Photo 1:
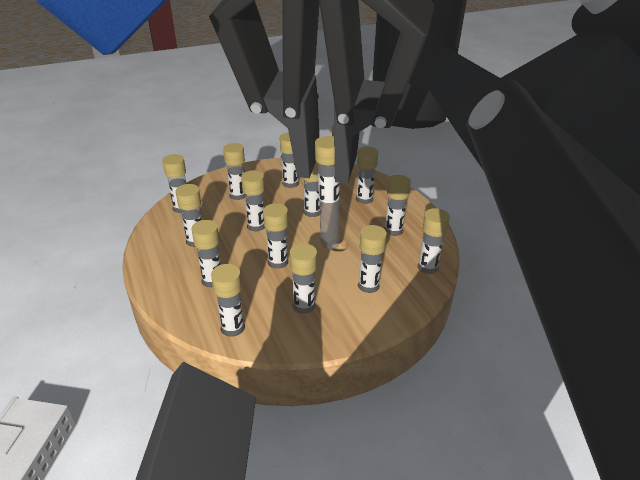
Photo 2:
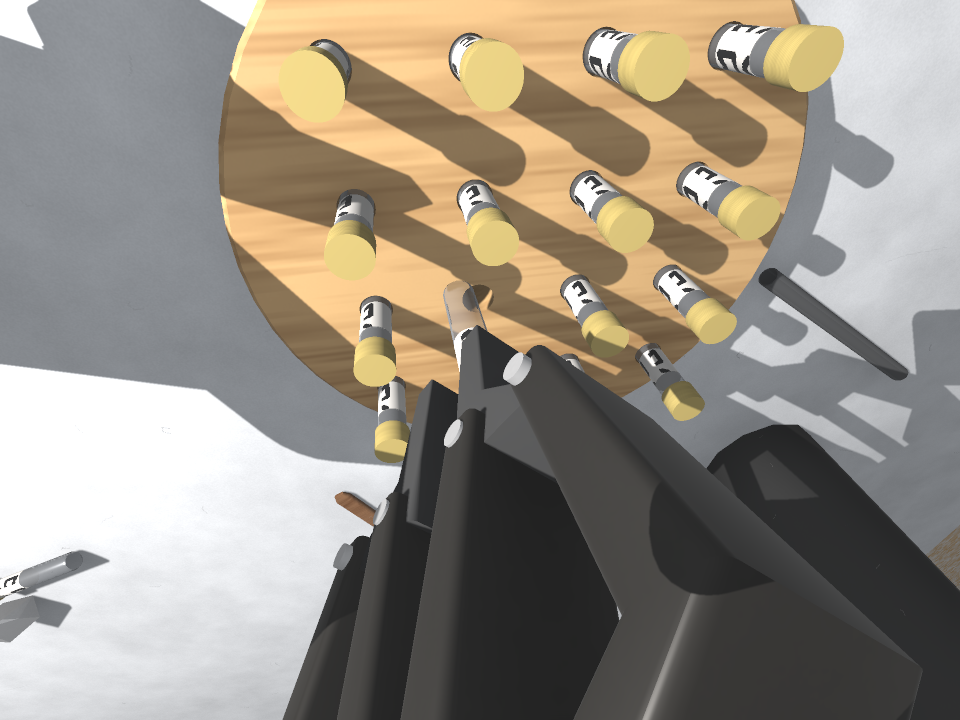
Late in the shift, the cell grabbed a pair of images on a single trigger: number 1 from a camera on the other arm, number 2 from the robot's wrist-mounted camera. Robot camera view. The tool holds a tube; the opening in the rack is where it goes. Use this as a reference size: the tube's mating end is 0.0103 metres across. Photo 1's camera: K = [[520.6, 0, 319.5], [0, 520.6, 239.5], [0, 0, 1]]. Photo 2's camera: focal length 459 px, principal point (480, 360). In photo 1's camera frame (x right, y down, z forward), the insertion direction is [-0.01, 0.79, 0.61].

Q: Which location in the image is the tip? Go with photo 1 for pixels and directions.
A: (330, 243)
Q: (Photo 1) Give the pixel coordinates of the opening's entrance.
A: (338, 245)
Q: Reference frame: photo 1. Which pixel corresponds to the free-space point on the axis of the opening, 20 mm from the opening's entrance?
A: (339, 216)
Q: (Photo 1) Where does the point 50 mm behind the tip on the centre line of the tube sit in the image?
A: (328, 162)
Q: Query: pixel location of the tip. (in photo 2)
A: (458, 293)
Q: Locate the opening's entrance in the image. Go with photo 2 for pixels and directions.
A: (478, 298)
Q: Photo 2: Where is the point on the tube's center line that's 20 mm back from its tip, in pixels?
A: (467, 324)
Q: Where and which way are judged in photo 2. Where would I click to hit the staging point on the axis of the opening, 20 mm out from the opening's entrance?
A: (487, 330)
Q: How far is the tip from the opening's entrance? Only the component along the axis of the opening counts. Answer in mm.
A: 10 mm
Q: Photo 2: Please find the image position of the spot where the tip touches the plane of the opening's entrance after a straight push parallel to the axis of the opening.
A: (454, 279)
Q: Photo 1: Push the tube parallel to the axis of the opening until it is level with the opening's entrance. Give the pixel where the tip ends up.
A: (329, 257)
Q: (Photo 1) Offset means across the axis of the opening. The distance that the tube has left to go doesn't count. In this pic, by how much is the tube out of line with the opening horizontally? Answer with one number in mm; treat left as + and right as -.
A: +4 mm
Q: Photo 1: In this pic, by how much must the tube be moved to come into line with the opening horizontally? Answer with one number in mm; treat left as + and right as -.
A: -4 mm
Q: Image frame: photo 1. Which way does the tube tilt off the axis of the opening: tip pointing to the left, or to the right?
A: right
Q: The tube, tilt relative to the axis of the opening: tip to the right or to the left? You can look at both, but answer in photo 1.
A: right
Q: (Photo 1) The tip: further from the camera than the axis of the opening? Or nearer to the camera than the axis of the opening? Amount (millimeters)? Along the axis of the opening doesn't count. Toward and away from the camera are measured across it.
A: nearer, 11 mm
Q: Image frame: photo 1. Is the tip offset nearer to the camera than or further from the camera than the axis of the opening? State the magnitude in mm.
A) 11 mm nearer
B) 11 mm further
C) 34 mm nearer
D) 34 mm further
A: A
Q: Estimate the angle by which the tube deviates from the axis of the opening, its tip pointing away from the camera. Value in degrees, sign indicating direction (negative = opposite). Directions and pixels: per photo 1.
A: +0.7
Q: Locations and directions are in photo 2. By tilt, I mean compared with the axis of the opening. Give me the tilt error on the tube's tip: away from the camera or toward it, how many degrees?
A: Away from the camera, 2.3°
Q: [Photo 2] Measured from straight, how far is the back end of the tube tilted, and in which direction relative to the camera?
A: 2.3°, toward the camera
